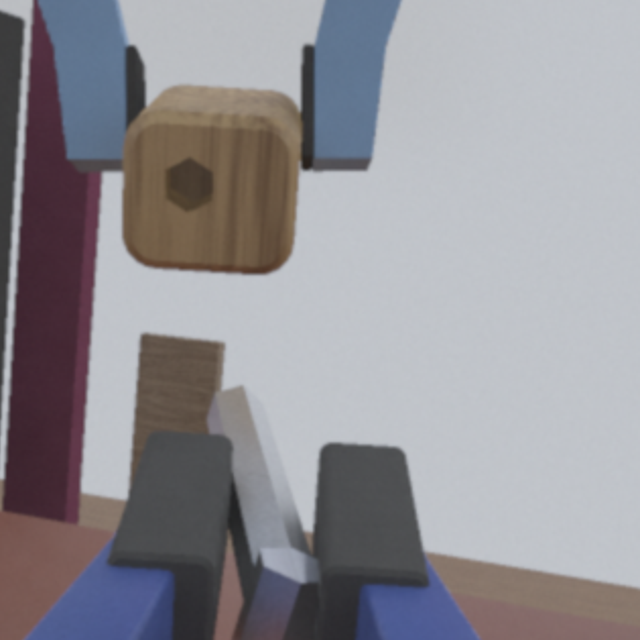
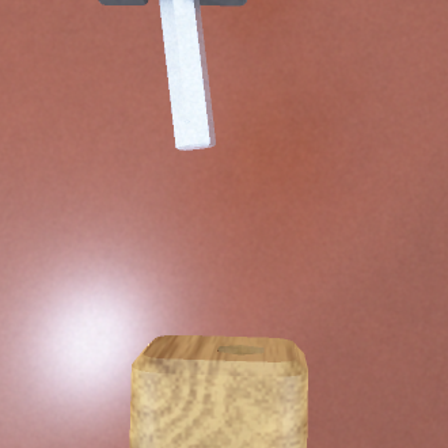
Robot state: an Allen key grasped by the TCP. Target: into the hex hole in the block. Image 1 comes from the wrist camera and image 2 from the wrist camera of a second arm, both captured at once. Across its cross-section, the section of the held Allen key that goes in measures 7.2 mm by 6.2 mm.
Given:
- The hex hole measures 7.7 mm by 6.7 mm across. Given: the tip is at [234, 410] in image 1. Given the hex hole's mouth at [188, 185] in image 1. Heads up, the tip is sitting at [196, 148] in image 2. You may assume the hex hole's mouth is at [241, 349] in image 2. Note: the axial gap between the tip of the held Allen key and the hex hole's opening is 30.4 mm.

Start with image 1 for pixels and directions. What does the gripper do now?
Tilt the Allen key's rear end 8° left, pivoting on its tip. Turn it 13° counterclockwise, as seen from its rear end. Move the Allen key 7.8 mm left and 22.5 mm up in the image. Then guide it straight in.
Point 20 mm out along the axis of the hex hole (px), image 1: [175, 211]
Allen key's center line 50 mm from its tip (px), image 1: [282, 593]
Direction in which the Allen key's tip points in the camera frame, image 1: [-0.09, -0.36, 0.93]
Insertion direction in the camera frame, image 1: [0.04, -0.35, 0.94]
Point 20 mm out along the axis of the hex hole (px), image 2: [243, 210]
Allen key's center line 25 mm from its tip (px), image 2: [180, 7]
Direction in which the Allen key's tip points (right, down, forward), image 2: [0.12, 0.99, -0.06]
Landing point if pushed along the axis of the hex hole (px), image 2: [192, 324]
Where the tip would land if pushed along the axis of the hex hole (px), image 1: [245, 343]
